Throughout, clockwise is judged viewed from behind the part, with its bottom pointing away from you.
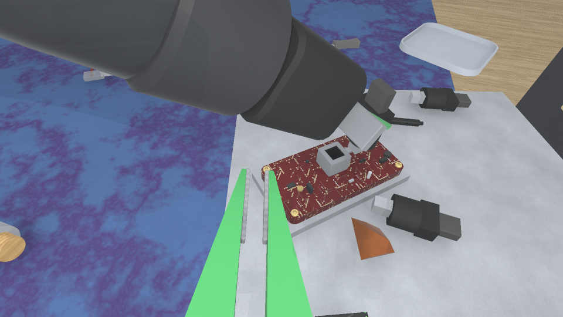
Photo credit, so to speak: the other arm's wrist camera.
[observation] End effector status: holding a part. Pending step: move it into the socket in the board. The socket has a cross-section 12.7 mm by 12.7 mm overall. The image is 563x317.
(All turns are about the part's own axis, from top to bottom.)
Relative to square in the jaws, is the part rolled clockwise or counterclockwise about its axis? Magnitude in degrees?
0°
